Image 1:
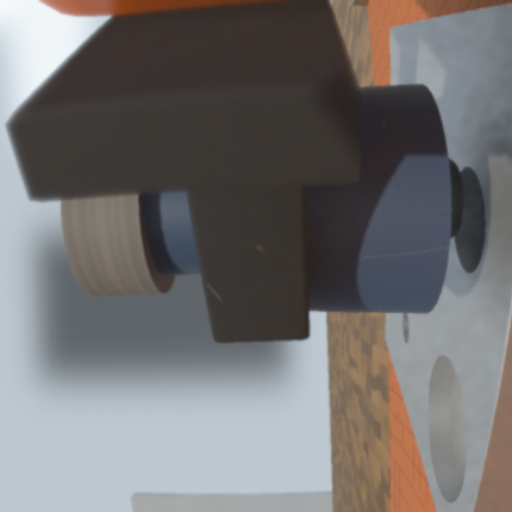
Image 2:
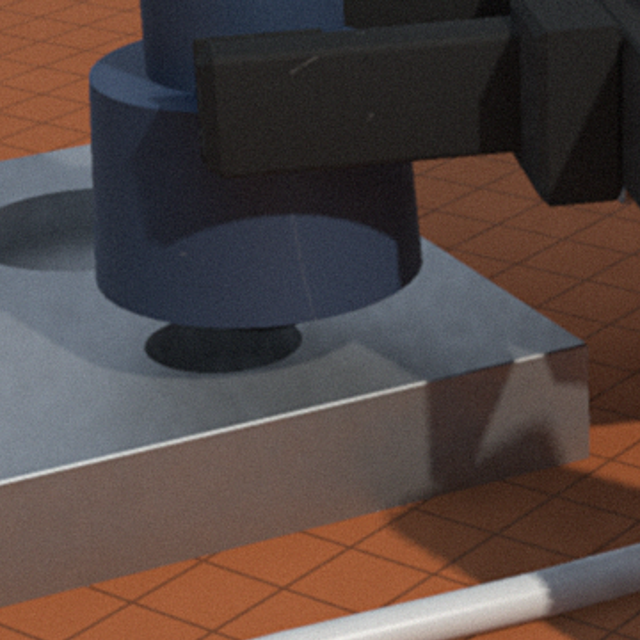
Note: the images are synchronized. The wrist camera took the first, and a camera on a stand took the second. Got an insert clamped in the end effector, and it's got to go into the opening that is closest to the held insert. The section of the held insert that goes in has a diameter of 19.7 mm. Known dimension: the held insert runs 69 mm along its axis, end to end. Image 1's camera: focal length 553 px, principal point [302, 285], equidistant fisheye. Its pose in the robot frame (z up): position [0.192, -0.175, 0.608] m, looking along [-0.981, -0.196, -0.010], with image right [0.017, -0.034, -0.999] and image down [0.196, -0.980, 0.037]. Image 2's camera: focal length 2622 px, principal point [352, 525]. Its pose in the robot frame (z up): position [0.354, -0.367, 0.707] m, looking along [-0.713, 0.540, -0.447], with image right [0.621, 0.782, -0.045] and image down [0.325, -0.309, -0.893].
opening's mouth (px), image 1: [467, 219]
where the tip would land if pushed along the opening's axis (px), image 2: [264, 339]
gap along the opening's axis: 4.0 mm
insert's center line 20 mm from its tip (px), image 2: [252, 167]
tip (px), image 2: [262, 311]
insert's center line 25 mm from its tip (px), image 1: [321, 200]
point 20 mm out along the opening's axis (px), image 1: [368, 221]
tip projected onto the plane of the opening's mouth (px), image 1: [472, 198]
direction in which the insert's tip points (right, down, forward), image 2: [0.05, 0.89, 0.44]
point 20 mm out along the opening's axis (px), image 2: [213, 199]
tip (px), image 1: [452, 198]
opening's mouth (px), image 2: [223, 341]
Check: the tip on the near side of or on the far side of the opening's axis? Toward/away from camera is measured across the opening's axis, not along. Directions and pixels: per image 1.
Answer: near side
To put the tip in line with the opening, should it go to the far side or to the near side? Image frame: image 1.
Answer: far side
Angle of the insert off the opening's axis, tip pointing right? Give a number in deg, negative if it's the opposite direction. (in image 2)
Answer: 0
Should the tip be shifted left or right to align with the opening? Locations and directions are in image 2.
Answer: left
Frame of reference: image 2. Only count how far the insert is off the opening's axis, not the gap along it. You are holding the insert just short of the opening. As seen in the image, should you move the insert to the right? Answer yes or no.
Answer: No
